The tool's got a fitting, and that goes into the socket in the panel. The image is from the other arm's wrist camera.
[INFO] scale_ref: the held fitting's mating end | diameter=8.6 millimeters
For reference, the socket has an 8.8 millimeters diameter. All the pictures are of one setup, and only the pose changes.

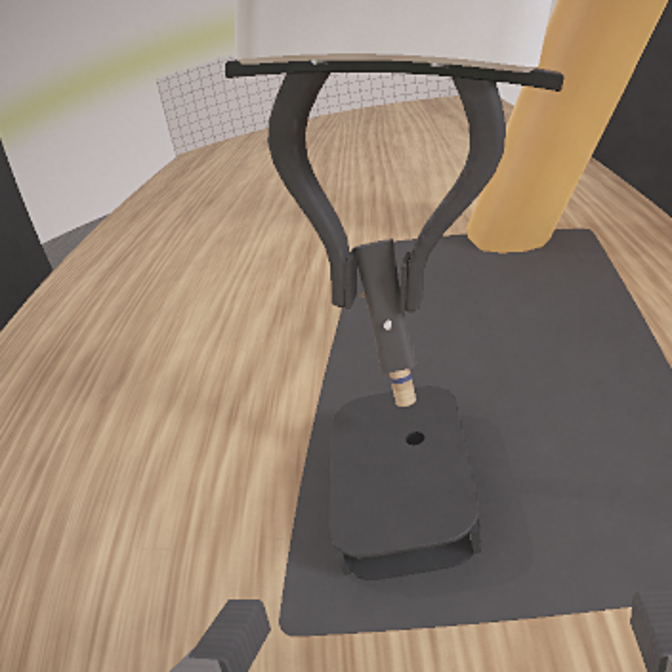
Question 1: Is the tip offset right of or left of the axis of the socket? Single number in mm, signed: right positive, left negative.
-0.8
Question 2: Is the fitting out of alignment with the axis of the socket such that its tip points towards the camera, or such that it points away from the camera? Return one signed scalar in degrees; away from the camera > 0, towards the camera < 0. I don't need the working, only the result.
-15
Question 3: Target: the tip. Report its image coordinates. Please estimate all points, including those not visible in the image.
(406, 402)
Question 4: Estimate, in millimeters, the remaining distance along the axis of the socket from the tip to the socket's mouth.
20.4 mm

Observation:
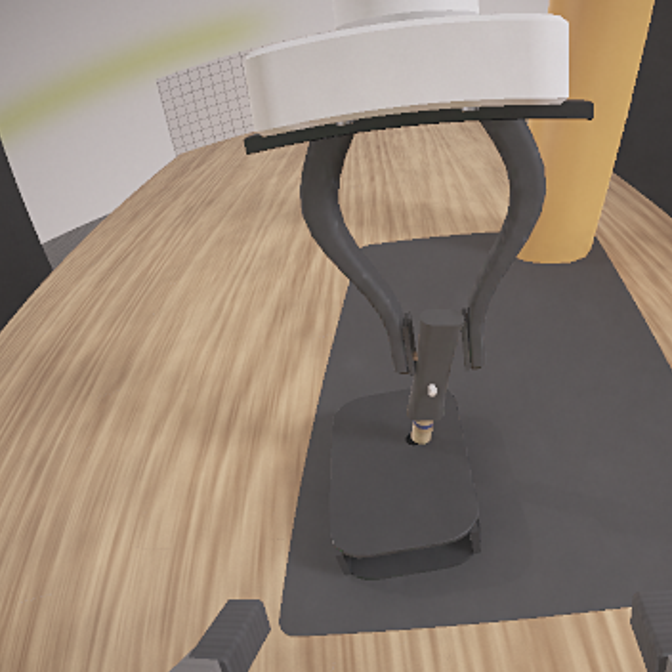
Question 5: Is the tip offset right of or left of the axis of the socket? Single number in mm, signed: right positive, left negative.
+2.7
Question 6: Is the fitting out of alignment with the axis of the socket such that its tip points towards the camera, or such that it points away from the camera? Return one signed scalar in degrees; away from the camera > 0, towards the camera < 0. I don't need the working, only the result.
+11
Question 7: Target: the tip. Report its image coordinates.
(421, 436)
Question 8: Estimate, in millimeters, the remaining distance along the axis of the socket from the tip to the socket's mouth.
2.2 mm

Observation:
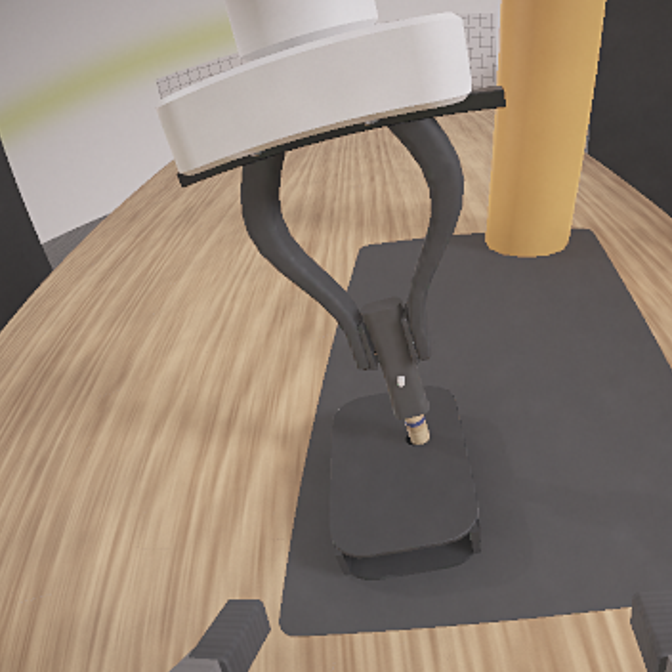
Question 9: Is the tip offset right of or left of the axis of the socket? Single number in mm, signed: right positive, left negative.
+2.3
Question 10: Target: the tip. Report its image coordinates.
(420, 438)
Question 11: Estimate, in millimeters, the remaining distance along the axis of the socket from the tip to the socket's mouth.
0.5 mm

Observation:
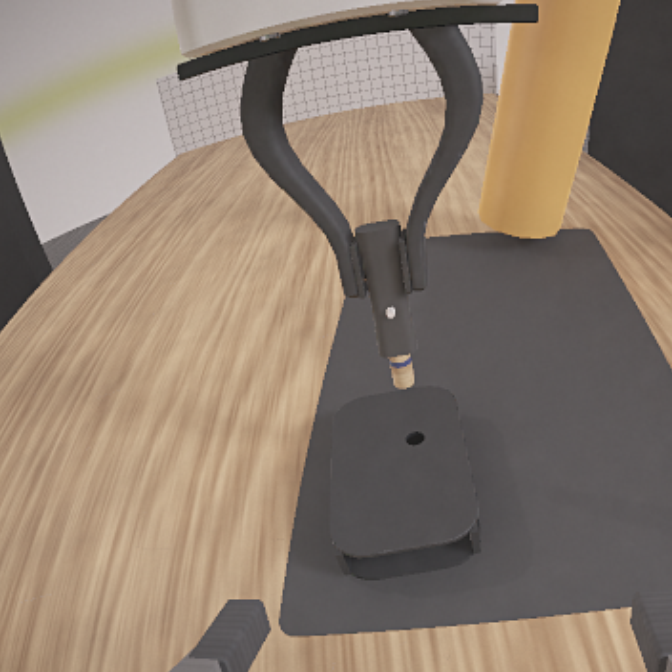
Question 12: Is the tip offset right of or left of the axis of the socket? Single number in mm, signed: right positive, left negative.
0.0
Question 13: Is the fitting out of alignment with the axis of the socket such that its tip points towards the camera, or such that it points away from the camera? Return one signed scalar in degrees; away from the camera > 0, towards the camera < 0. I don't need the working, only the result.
0
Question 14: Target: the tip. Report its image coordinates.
(404, 382)
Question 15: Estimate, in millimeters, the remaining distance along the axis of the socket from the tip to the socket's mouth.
31.7 mm

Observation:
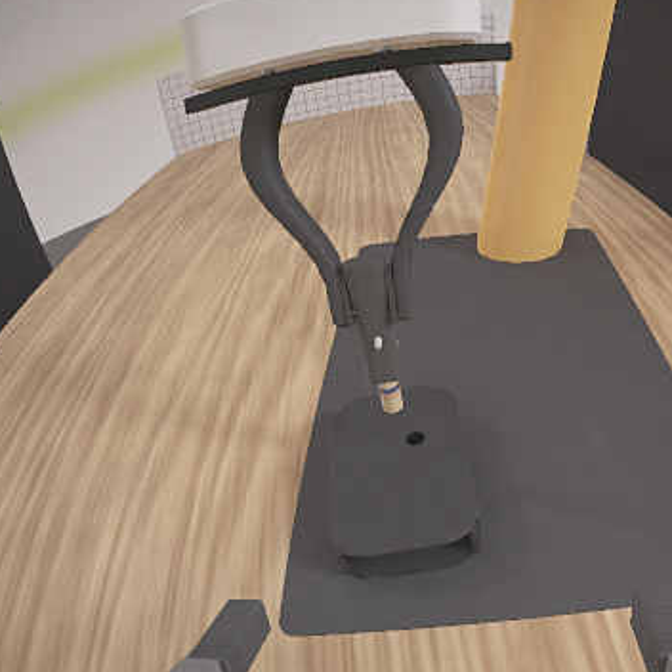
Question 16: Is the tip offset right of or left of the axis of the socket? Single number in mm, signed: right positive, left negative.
-6.6
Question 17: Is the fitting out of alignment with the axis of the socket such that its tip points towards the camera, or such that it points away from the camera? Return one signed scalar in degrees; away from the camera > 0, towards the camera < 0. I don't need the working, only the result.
0
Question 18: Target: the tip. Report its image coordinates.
(393, 406)
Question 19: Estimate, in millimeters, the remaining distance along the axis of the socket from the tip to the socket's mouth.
19.2 mm

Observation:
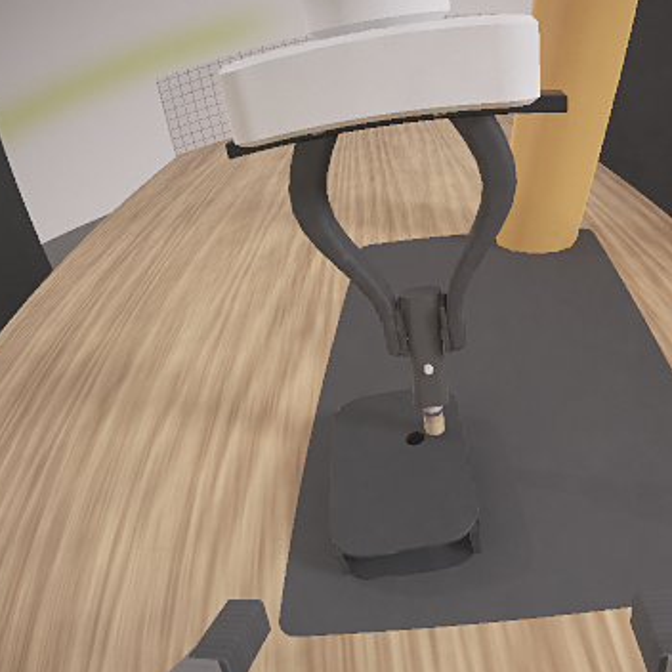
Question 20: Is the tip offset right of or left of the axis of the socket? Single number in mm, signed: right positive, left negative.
+9.4
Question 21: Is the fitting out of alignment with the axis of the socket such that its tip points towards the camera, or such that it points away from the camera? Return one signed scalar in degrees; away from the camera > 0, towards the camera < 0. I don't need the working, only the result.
-1
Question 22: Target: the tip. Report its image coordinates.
(434, 429)
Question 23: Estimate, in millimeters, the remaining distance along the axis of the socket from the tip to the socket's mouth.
1.4 mm

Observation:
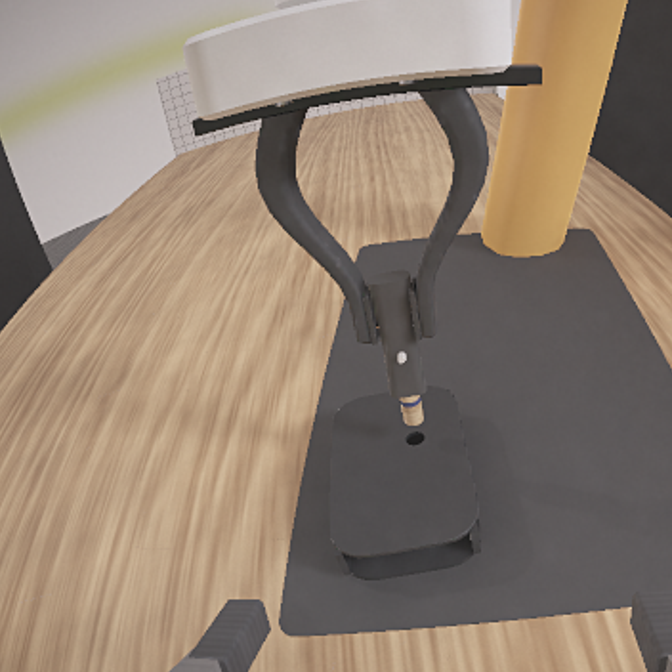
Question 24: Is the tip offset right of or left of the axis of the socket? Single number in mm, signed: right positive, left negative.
+1.1
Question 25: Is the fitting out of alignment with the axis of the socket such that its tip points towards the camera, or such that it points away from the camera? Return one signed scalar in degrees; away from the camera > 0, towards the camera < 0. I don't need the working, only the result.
0
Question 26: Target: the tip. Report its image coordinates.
(414, 419)
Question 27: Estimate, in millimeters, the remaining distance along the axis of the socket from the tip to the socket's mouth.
11.6 mm

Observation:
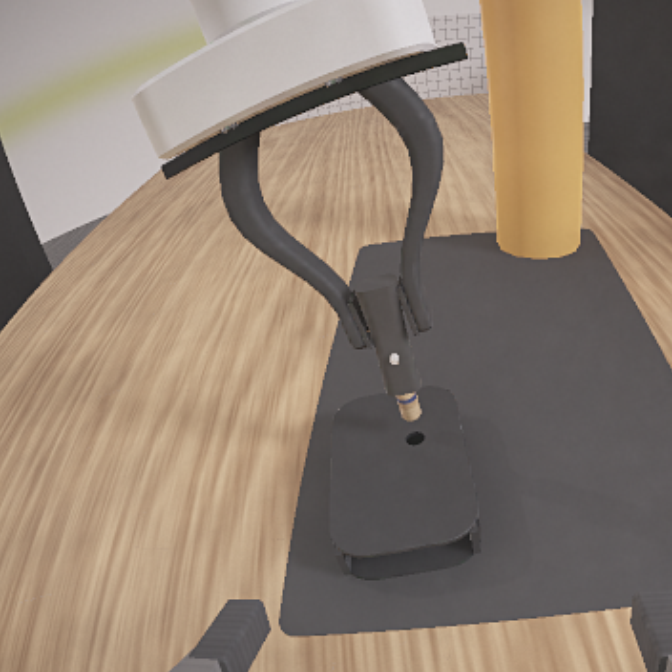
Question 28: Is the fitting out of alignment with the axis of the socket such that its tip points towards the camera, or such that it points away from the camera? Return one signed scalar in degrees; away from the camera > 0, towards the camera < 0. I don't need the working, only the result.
+4
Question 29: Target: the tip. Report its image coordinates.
(411, 414)
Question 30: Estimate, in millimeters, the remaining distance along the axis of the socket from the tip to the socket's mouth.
11.0 mm
